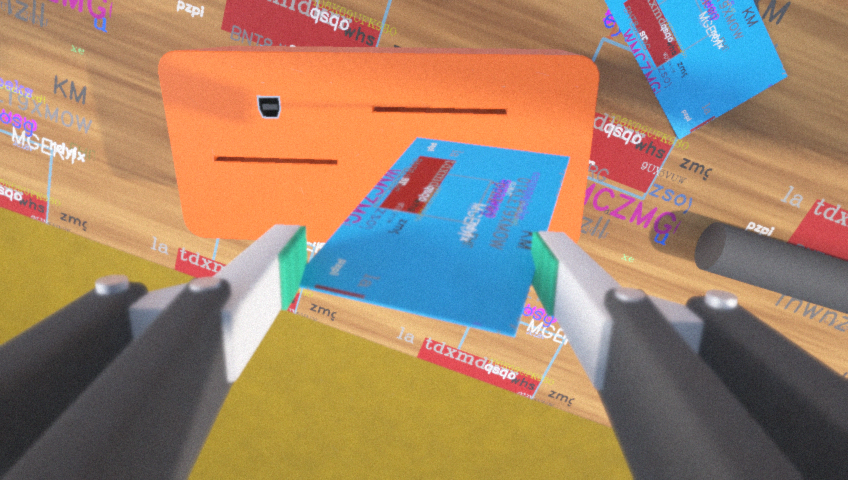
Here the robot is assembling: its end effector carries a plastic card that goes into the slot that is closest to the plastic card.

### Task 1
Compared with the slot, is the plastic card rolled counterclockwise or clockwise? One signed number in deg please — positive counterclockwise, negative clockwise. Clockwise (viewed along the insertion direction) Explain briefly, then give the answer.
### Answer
Across its tip, its midline runs from [421, 138] to [565, 156]
Matched to the slot, that would run from [421, 139] to [565, 155]
So it's rolled about 1° clockwise
=> -1
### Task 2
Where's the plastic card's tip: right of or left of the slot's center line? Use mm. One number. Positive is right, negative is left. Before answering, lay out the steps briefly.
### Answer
Tip at [490, 147], slot at [438, 110]
Gap along the axis ≈ 35.7 mm
Pushed straight in, it lands at [488, 129]
Its miss has a component of 49.8 px right
Scale that way ≈ 2.46 px/mm
Offset = 49.8 / 2.46 = 20.2 mm
=> 20.2
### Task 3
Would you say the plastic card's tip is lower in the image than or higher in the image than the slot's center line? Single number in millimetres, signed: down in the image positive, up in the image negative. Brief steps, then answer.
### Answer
Tip at [490, 147], slot at [438, 110]
Gap along the axis ≈ 35.7 mm
Pushed straight in, it lands at [488, 129]
Its miss has a component of 17.6 px down in the image
Scale that way ≈ 2.48 px/mm
Offset = 17.6 / 2.48 = 7.1 mm
=> 7.1
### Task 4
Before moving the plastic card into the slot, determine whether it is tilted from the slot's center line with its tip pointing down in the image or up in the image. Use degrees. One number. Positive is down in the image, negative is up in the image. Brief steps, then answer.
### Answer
Tip at [490, 147]
50 mm back along its center line: [445, 223]
If it were straight, that would be at [495, 187]
The difference has a component of 40.8 px down in the image
At about 3.56 px/mm, that's 40.8 / 3.56 = 11.5 mm
Its rear end leans asin(11.5 / 50) = 13° that way, so its tip points up in the image
=> -13
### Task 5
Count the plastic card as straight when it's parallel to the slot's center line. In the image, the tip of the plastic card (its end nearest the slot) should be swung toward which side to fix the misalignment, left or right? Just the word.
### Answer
left
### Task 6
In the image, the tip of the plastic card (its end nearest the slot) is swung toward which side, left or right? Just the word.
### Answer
right
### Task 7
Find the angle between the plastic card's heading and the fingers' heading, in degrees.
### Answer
27
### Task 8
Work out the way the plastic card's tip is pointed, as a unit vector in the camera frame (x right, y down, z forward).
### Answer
[0.34, -0.55, 0.76]
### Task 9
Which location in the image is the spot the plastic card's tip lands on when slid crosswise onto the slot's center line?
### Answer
[432, 125]
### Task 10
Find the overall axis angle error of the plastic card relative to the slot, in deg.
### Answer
20
